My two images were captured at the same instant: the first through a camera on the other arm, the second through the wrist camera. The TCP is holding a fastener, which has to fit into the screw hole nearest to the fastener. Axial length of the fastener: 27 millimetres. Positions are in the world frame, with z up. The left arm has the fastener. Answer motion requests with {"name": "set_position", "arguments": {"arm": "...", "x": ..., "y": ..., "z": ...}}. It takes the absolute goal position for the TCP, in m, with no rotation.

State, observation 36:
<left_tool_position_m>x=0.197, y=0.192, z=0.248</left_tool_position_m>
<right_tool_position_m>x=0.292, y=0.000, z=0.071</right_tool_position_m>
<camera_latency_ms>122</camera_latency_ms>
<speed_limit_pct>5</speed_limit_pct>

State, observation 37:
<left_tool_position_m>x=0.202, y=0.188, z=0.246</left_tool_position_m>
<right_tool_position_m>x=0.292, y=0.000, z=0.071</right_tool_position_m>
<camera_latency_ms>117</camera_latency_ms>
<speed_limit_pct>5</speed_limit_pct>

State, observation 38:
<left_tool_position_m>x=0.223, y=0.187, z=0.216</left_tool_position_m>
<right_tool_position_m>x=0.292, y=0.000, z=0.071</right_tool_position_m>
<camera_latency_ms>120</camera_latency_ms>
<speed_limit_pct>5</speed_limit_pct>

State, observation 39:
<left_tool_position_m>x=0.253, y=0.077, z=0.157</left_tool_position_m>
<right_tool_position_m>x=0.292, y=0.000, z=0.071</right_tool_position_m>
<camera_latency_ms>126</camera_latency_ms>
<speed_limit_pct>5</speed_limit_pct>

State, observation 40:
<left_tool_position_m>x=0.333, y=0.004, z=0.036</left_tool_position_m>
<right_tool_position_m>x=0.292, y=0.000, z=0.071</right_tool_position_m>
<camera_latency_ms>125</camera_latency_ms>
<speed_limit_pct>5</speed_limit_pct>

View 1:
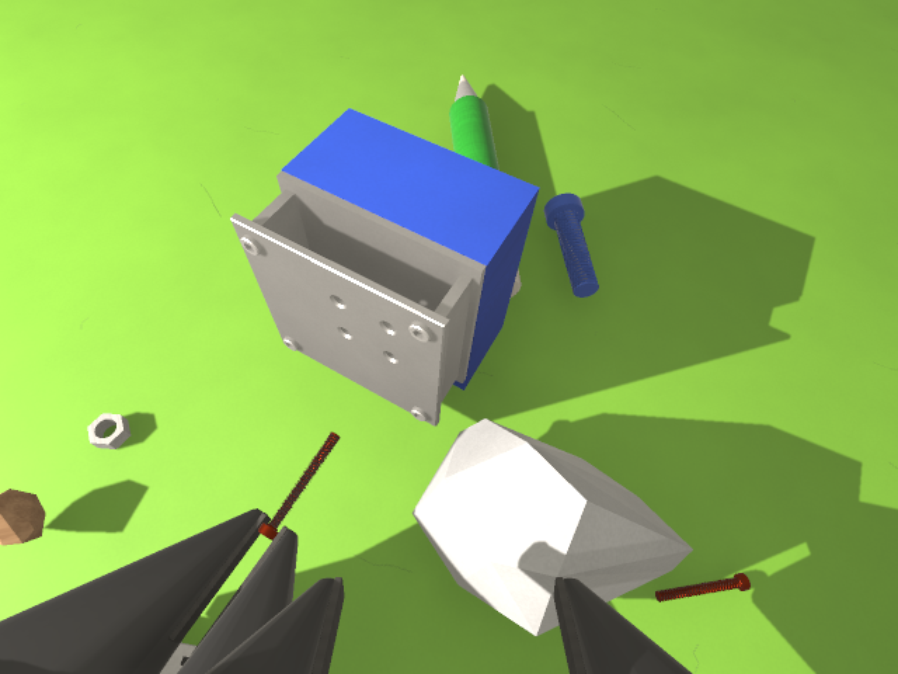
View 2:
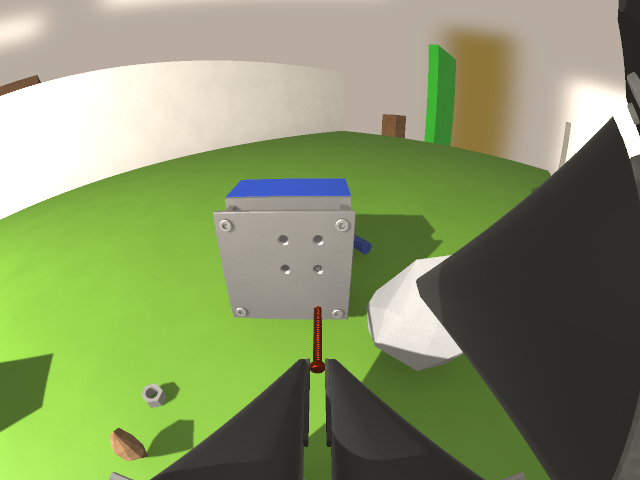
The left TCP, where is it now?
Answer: x=0.333, y=0.004, z=0.036
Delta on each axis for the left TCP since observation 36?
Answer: x=0.136, y=-0.188, z=-0.212
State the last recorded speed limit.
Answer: 5%
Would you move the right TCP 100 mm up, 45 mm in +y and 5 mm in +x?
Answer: {"name": "set_position", "arguments": {"arm": "right", "x": 0.297, "y": 0.045, "z": 0.171}}
